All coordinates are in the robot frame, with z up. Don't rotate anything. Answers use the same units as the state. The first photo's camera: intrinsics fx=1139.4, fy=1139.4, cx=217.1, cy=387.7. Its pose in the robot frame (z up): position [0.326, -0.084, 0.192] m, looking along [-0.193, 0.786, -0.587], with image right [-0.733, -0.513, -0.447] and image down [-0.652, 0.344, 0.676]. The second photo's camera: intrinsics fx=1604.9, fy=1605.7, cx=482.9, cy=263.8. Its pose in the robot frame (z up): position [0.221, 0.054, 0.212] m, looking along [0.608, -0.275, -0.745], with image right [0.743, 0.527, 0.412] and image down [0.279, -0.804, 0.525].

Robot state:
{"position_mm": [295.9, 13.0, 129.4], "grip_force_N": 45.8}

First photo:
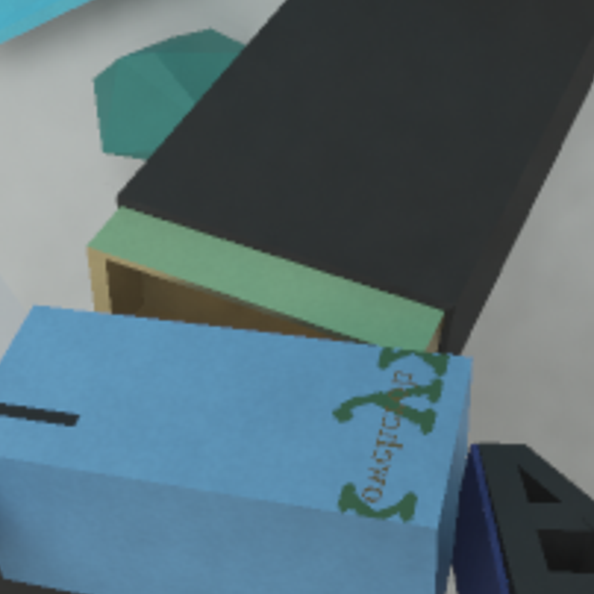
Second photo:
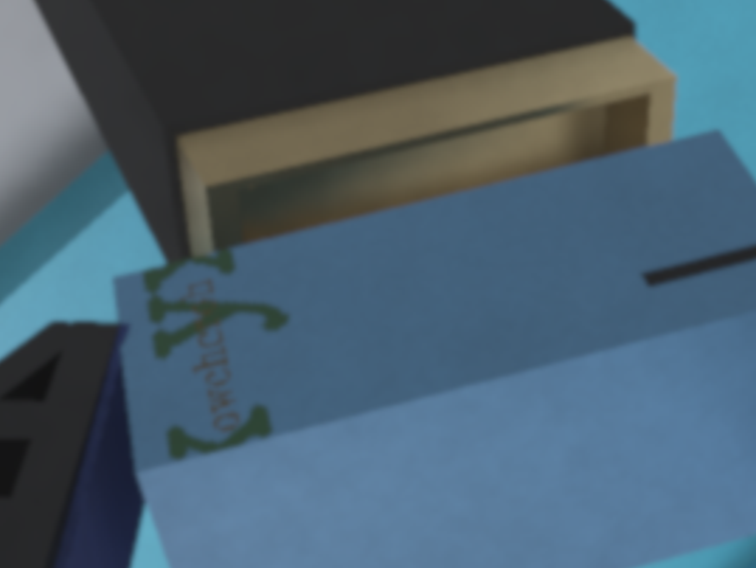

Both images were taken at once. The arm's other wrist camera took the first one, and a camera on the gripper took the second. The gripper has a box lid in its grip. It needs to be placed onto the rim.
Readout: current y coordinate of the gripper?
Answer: 13.0 mm
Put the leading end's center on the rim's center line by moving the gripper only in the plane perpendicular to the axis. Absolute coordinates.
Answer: [298.5, 18.1, 129.4]
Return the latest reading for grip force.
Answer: 45.8 N
